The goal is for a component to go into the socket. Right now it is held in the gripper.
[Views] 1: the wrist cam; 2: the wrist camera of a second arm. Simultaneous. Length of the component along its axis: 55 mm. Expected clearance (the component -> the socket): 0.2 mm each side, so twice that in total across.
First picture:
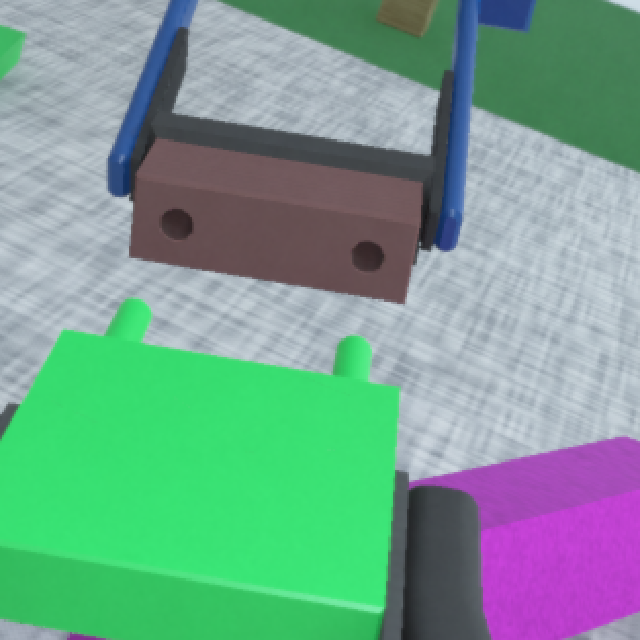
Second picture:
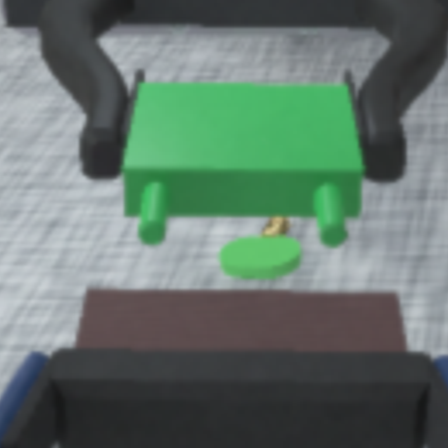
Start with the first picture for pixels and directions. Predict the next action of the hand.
It's lined up and straight, so slide it straight in.
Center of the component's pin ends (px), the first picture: (244, 330)
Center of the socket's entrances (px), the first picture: (271, 241)
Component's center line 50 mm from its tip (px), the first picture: (171, 575)
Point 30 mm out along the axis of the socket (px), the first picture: (242, 336)
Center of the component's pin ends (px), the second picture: (242, 236)
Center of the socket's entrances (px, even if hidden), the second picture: (241, 330)
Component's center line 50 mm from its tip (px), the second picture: (243, 114)
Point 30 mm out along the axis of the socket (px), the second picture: (242, 230)
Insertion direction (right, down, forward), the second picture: [-0.01, 0.47, -0.88]
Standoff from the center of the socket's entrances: 28.2 mm
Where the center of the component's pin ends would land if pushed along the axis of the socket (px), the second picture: (241, 330)
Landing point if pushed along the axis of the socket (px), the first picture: (271, 241)
